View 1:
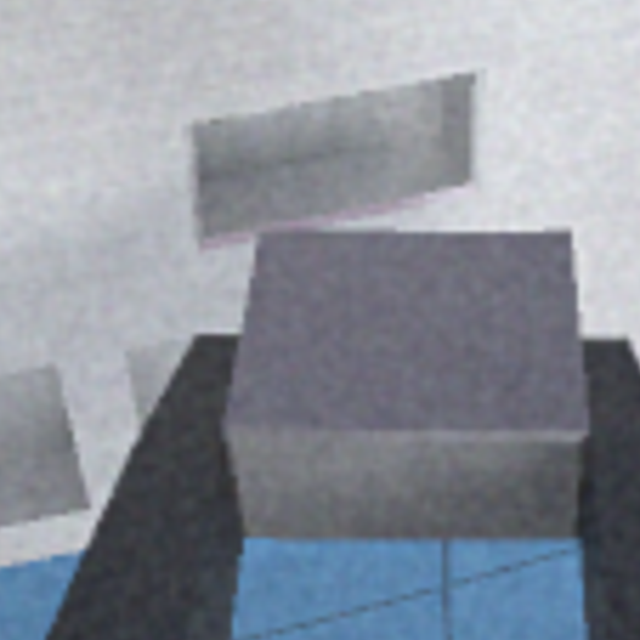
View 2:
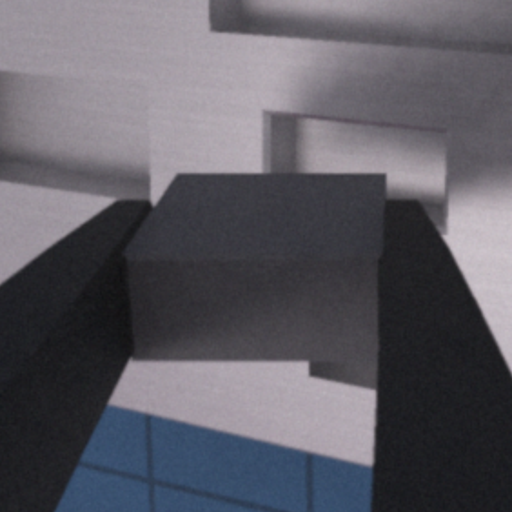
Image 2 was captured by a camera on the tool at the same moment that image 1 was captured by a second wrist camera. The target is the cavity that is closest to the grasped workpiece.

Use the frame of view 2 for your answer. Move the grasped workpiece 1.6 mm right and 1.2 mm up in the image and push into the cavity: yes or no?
No. Swing the grasped workpiece's tail end 20 degrees left and 4 degrees up in the image, pivoting on its leading end. Then make that move, and guide it straight in.
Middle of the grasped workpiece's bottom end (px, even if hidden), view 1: (416, 283)
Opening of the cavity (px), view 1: (340, 161)
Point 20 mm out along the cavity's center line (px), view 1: (390, 268)
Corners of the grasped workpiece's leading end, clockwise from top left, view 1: (267, 231), (564, 231), (559, 331), (277, 330)
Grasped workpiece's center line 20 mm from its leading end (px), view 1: (411, 413)
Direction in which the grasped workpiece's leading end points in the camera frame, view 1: [0.00, -0.52, 0.85]
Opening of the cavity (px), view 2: (352, 170)
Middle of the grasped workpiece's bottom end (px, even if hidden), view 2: (283, 217)
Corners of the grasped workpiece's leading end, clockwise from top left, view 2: (182, 175), (382, 175), (382, 257), (187, 257)
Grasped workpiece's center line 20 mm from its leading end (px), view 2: (266, 273)
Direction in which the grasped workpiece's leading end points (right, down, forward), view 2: [0.00, -0.25, 0.97]
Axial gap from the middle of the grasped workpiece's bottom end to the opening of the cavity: 24.4 mm
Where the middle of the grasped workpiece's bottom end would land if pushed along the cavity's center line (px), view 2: (344, 176)
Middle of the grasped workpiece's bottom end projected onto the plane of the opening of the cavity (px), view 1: (353, 151)
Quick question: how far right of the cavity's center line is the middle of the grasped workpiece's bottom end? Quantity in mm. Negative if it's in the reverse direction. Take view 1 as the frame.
+1.9
